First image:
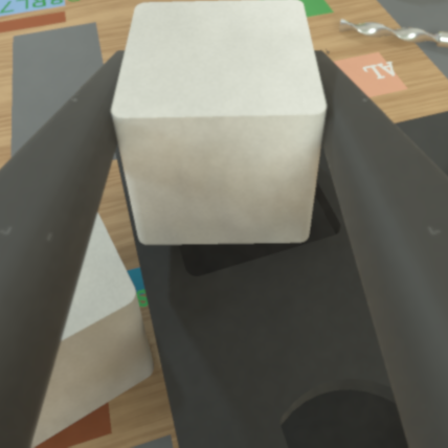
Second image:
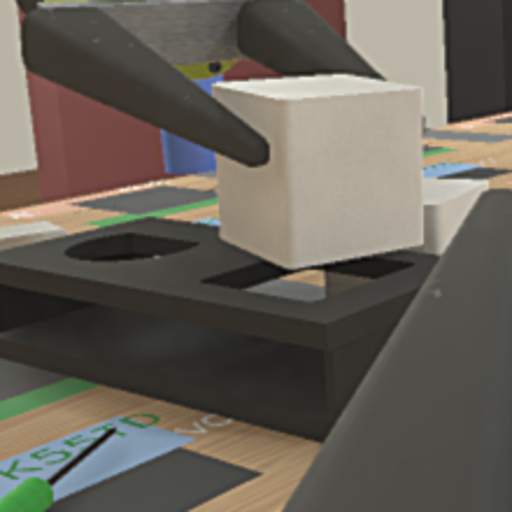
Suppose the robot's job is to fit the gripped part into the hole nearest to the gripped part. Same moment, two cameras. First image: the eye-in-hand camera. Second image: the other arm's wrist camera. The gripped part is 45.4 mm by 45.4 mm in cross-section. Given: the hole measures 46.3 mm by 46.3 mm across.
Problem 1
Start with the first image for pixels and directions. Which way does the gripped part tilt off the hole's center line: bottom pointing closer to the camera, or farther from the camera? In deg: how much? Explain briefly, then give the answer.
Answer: If it were straight, the gripped part would be seen about 37° from end-on
It's seen about 40° from end-on
Its rear end leans 40 - 37 = 3° farther from the camera, so its bottom points closer to the camera
Answer: 3 deg closer
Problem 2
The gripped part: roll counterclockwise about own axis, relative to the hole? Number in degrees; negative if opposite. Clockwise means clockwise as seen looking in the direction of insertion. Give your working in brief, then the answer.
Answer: Across its bottom, its midline runs from [146, 176] to [300, 174]
Matched to the hole, that would run from [147, 195] to [294, 156]
So it's rolled about 17° clockwise
Answer: -17
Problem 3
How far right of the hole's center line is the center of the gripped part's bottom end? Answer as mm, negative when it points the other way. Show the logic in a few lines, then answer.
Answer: Bottom at [223, 175], hole at [241, 188]
Gap along the axis ≈ 8.6 mm
Pushed straight in, it lands at [223, 193]
Its miss has a component of 18.4 px left
Scale that way ≈ 3.26 px/mm
Offset = 18.4 / 3.26 = 5.6 mm
Answer: -5.6
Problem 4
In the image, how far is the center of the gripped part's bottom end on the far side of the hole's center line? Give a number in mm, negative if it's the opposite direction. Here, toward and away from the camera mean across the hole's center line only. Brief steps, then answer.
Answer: The first image: bottom at [223, 175], hole at [241, 188]
The second image: bottom at [321, 240], hole at [309, 272]
Let g be the gap along the axis, d the offset away from the first image's camera, and s the offset to the right in the first image
s ≈ -5.6 mm
In the first image it looks 3.6 mm out along the axis: 0.59 g + 0.81 d + 0.02 s = 3.6
In the second image it looks 9.3 mm out along the axis: 0.97 g - 0.22 d - 0.11 s = 9.3
Solving: g = 8.6 mm, d = -1.7 mm
Answer: -1.7
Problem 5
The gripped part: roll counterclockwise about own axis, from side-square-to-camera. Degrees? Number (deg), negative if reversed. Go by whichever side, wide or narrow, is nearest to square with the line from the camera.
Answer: -1
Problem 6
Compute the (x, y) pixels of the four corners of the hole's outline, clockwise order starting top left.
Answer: [152, 151], [282, 119], [345, 232], [188, 279]
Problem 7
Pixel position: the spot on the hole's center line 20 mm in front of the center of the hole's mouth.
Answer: [242, 146]
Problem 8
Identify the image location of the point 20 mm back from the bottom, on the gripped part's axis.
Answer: [221, 127]
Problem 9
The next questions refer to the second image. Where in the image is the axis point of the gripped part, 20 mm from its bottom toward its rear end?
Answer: [319, 174]
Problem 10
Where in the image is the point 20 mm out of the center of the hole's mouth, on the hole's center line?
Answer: [304, 206]
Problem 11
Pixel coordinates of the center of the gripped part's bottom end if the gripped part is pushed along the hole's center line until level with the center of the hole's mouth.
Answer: [323, 268]
